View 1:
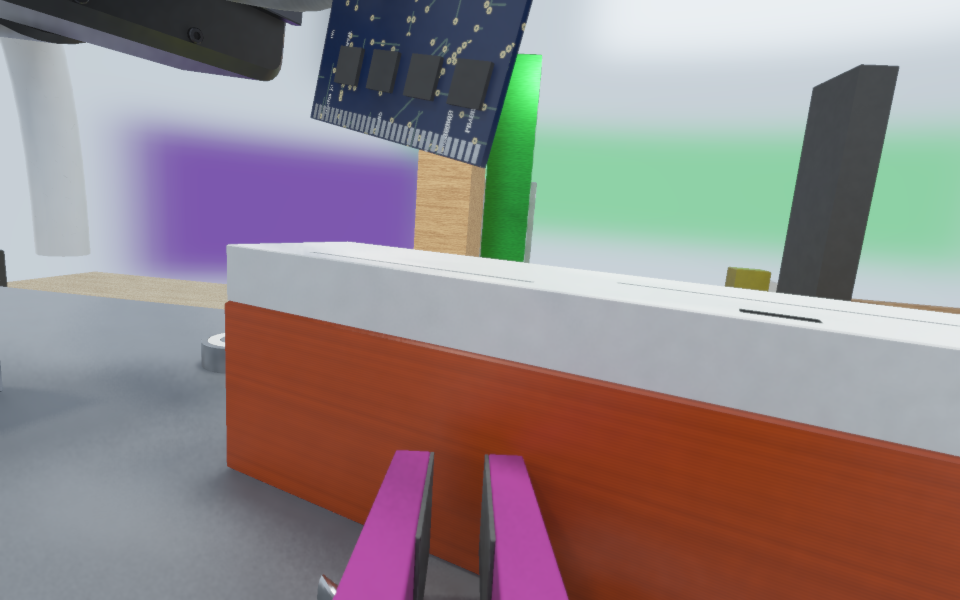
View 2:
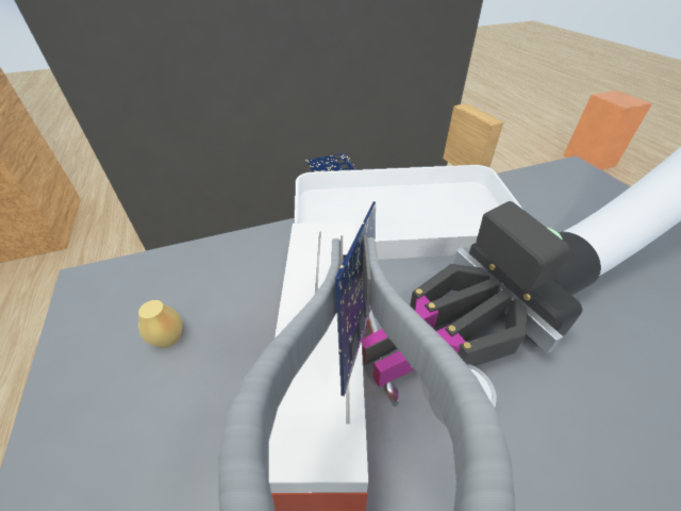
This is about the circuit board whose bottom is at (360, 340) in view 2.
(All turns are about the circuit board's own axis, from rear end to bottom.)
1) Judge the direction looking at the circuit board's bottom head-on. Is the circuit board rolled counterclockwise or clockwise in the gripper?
Counterclockwise
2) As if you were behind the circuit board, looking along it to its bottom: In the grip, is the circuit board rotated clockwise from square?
Yes
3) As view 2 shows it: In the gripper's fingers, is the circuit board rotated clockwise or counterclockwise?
Clockwise
